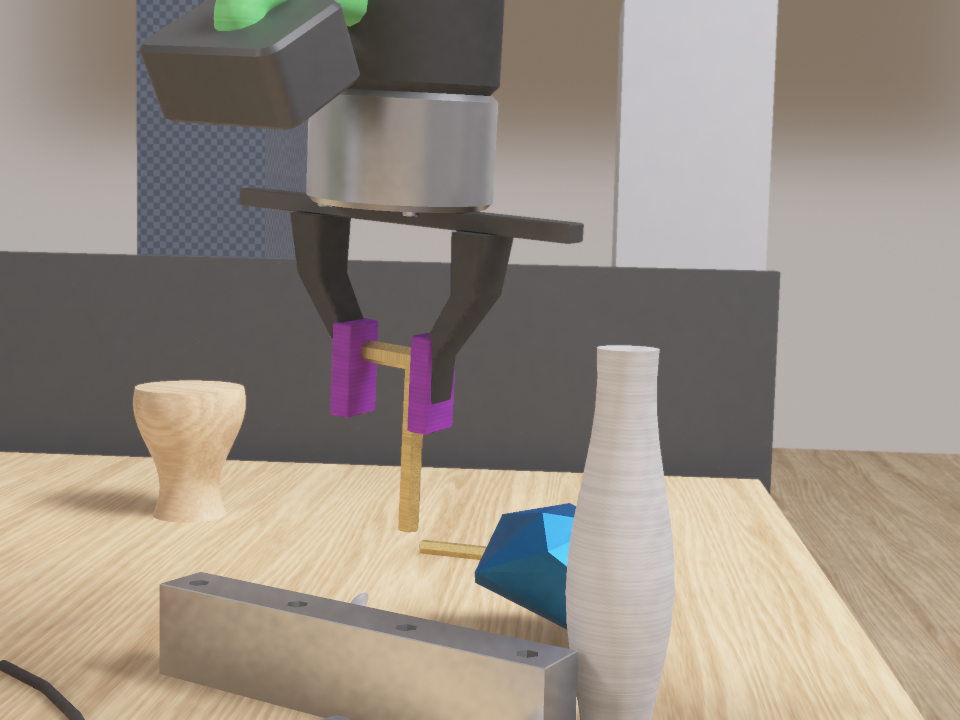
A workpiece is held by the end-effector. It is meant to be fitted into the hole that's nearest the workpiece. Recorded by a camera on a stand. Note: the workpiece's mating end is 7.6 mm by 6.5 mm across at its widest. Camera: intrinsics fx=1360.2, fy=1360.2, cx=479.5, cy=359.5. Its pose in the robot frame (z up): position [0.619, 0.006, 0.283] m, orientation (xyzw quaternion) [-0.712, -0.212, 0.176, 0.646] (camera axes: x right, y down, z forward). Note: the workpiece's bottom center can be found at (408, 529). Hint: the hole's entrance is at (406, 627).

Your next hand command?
Swing the workpiece's back end 5° further from the camera, pivoting on its bottom. Then push it straight in.
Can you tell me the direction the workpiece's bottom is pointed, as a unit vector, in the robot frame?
[-0.07, 0.06, -1.00]
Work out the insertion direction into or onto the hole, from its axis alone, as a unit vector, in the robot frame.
[0.00, 0.00, -1.00]
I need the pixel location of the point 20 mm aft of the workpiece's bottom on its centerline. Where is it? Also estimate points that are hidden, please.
(410, 472)
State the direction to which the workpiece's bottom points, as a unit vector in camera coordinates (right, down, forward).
[-0.05, 0.98, 0.19]
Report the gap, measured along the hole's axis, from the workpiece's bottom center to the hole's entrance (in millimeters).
34.1
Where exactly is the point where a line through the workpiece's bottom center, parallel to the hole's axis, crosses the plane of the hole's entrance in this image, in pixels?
(406, 627)
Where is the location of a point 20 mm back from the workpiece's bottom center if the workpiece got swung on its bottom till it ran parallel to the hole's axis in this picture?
(409, 471)
